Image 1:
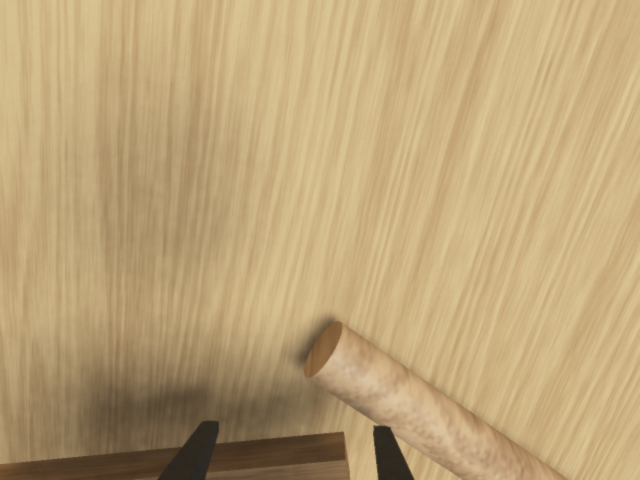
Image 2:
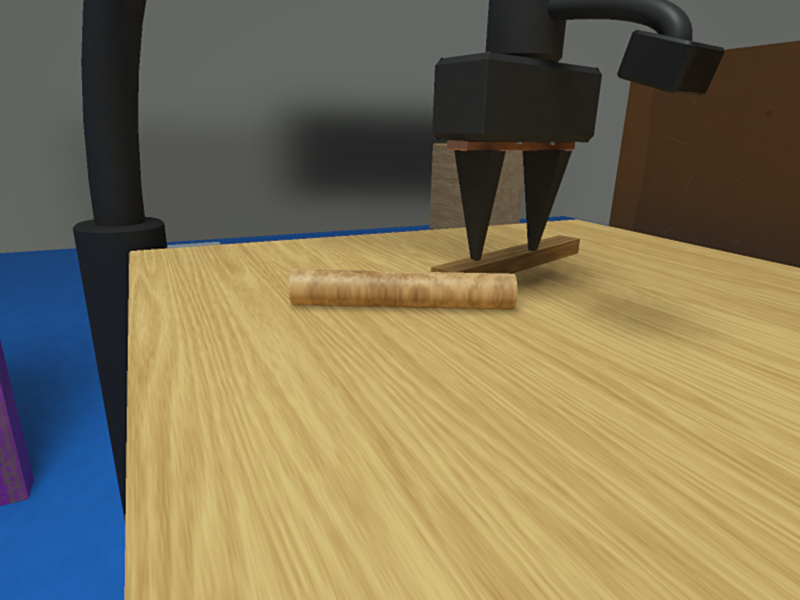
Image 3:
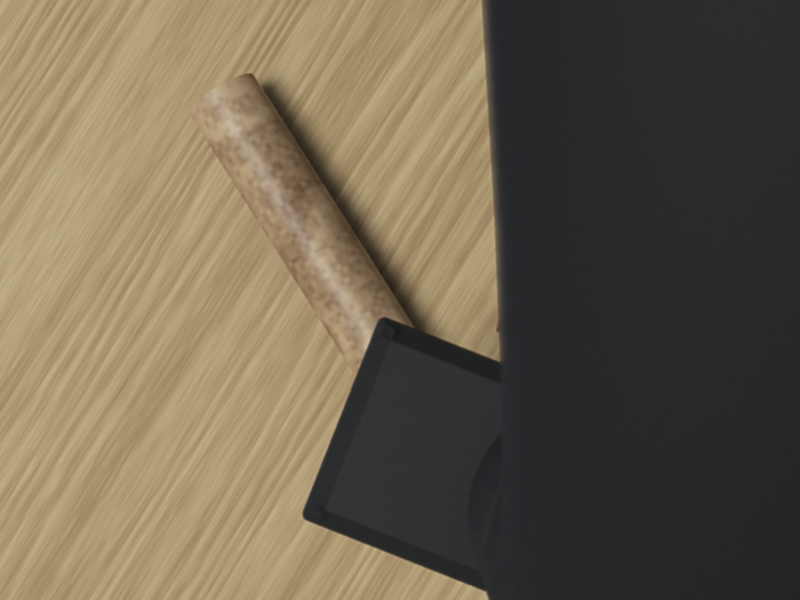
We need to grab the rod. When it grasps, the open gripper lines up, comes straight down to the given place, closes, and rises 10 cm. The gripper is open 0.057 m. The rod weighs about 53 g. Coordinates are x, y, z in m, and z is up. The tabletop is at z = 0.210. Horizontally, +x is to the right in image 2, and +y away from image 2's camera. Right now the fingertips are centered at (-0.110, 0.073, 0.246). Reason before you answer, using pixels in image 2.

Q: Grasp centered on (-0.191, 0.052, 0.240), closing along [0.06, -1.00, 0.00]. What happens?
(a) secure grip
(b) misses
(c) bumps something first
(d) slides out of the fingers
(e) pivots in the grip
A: Open fingertips: (396, 258) and (400, 278)
Their height above the table: 0.030 m
Way in: clear.
Between the pads: nothing. They close 0.003 m short of it.
Answer: b
